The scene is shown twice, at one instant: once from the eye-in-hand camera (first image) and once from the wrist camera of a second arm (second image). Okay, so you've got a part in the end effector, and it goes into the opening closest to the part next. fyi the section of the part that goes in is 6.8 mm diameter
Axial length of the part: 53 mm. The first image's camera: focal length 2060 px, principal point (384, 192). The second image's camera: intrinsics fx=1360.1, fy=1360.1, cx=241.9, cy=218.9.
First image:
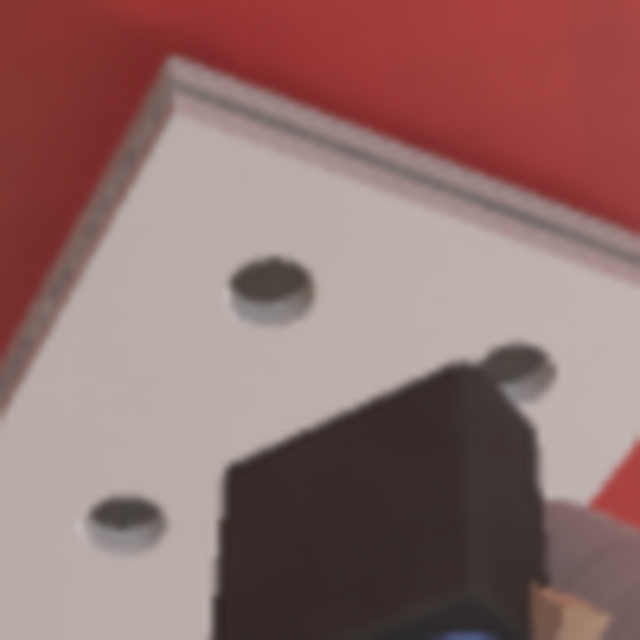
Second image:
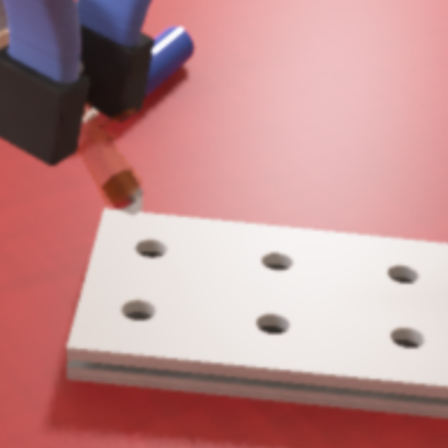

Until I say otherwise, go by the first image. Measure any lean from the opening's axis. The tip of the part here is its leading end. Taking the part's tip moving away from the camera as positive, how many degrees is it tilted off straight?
27°
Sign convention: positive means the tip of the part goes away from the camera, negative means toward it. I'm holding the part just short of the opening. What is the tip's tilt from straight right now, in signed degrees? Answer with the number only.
27
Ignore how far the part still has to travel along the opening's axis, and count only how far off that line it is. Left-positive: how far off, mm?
-2.2 mm
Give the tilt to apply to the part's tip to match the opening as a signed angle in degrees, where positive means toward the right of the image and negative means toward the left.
+22°
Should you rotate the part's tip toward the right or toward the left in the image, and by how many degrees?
Toward the right, 22°
